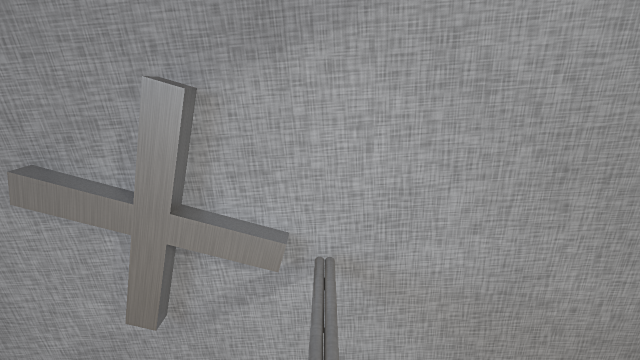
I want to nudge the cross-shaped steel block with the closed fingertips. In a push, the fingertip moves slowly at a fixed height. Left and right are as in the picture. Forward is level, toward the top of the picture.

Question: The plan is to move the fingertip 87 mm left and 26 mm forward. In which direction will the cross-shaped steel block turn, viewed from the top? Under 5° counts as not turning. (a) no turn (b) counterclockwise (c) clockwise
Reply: a
